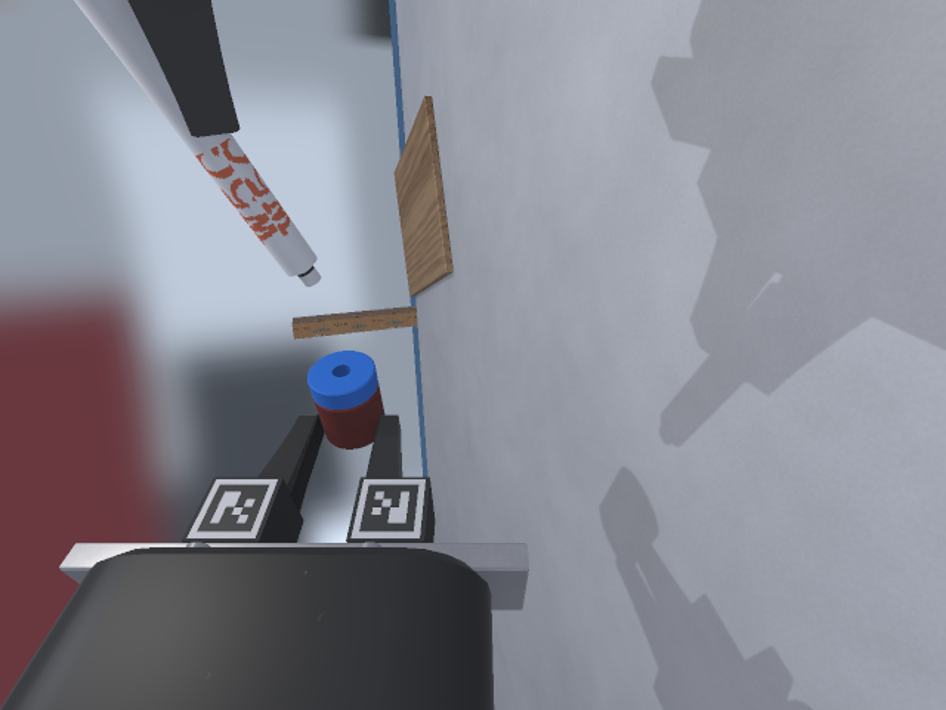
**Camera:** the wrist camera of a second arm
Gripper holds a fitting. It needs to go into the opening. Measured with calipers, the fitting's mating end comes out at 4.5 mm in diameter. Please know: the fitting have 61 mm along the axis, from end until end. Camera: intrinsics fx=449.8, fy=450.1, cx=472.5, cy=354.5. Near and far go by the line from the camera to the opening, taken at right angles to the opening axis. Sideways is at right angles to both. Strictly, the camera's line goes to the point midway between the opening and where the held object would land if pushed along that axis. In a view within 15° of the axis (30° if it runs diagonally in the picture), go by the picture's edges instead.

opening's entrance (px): (341,370)
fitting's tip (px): (313,281)
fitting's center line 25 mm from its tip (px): (245,189)
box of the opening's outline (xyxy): [332, 364, 350, 377]
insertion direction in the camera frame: [0.01, 0.76, 0.65]
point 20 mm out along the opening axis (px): (325,312)
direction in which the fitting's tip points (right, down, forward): [0.35, 0.68, 0.64]
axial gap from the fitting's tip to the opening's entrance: 27 mm
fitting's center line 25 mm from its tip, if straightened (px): (285,179)
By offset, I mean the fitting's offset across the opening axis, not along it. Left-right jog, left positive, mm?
-1 mm
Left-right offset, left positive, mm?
1 mm
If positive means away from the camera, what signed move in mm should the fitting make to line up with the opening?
-4 mm
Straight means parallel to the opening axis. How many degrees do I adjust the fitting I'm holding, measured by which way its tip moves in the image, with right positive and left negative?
-19.6°
